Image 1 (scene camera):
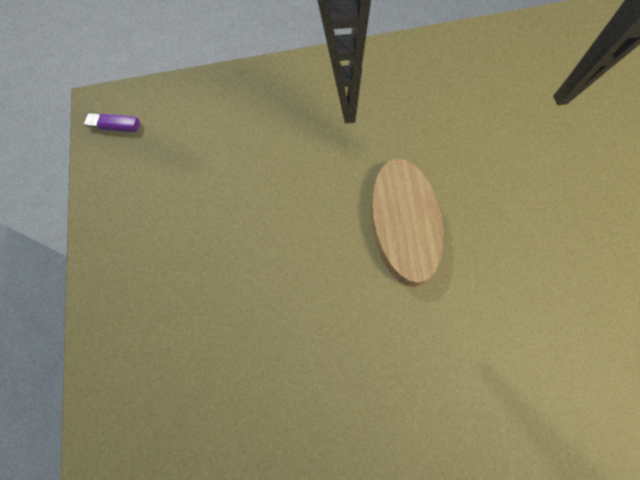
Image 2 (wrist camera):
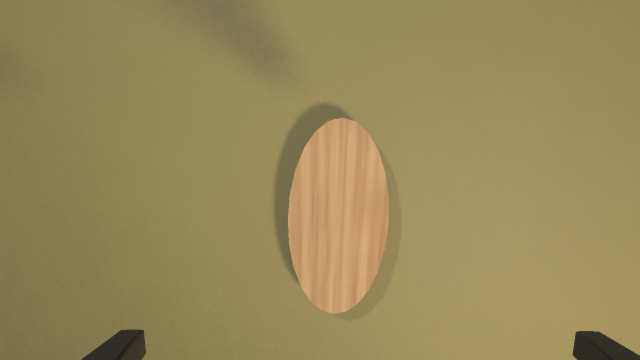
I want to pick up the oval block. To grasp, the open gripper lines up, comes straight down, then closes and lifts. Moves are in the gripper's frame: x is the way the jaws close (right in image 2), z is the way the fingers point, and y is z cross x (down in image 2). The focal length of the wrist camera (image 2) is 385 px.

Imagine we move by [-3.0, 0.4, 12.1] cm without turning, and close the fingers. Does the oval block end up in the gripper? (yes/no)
no

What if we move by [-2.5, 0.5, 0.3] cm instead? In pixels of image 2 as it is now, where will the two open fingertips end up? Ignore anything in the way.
[55, 352] and [463, 353]

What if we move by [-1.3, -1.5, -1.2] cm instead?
[49, 309] and [556, 310]
